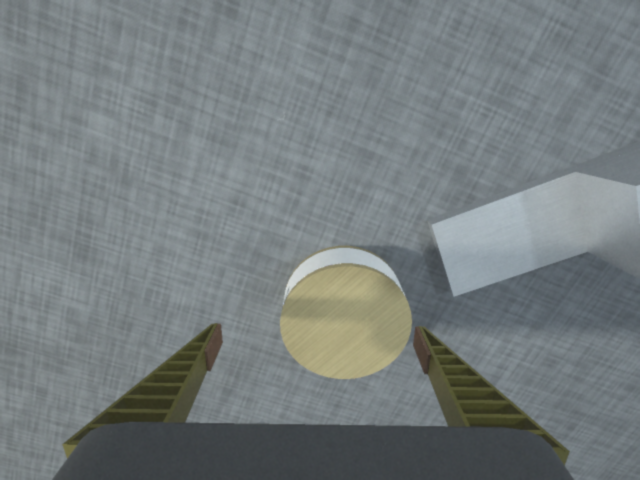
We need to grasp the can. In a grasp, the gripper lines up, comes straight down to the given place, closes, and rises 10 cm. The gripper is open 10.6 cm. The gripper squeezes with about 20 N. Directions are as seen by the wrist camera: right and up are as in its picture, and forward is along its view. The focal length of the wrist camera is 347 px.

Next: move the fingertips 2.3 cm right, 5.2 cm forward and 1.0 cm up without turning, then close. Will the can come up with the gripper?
Yes.
